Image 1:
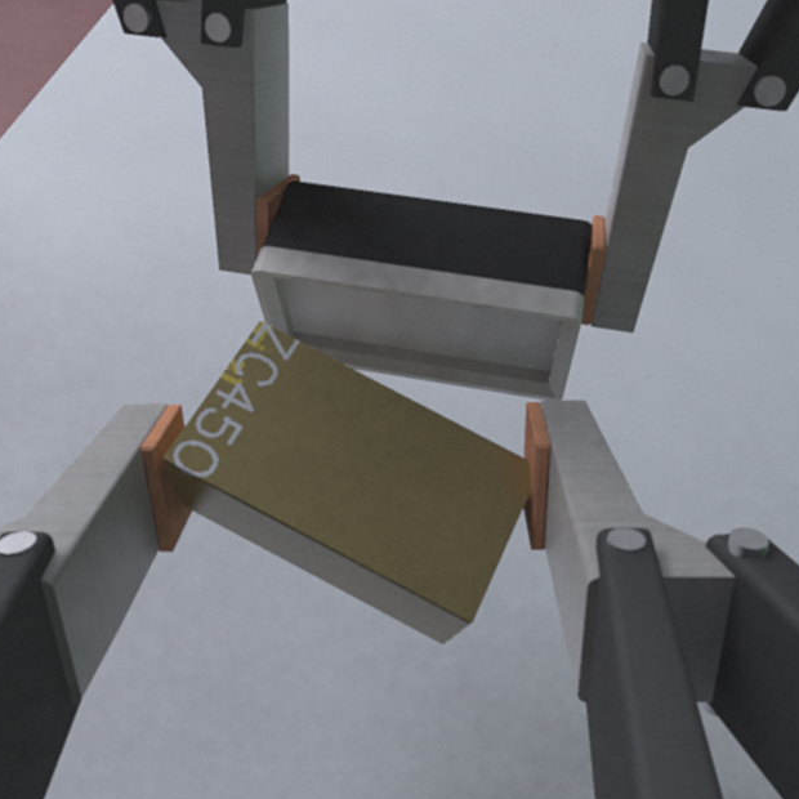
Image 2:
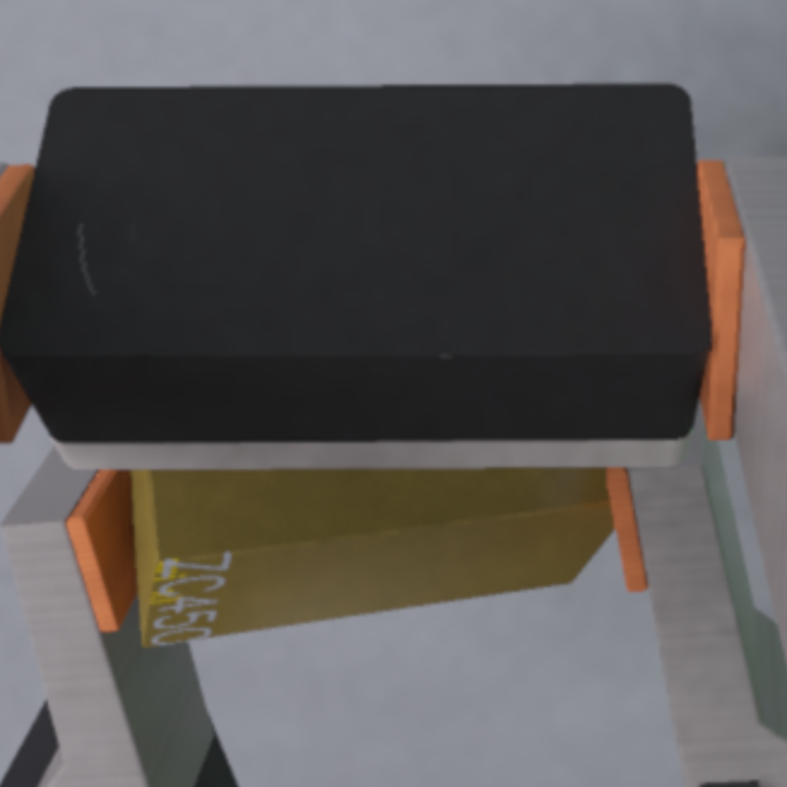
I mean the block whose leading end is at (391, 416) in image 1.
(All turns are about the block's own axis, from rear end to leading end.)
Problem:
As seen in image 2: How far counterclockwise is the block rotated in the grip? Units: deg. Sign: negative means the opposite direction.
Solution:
12
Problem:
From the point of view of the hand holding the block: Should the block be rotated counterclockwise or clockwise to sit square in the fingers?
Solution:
Counterclockwise
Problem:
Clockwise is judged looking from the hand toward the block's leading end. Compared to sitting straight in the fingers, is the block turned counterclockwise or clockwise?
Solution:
Clockwise
